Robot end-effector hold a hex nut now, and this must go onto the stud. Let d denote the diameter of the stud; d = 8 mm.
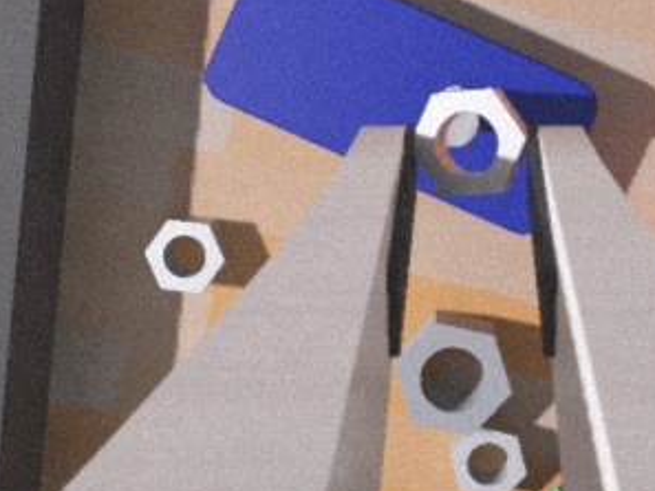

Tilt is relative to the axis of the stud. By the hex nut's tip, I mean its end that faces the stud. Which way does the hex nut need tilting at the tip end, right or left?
Left

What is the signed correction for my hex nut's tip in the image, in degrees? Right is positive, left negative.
-11.3°

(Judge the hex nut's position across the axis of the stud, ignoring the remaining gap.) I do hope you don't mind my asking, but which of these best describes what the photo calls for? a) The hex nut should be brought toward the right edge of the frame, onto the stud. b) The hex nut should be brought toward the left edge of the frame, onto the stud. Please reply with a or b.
b

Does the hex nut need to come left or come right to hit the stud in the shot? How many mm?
Left, 3 mm

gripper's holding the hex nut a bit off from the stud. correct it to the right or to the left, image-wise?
to the left
